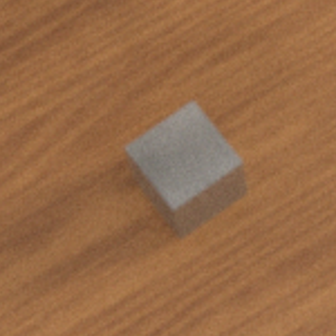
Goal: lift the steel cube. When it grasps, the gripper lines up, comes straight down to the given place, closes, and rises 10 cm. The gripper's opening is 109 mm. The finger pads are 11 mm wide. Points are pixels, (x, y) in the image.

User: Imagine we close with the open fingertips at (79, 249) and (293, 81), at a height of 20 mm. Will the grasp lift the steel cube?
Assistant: Yes
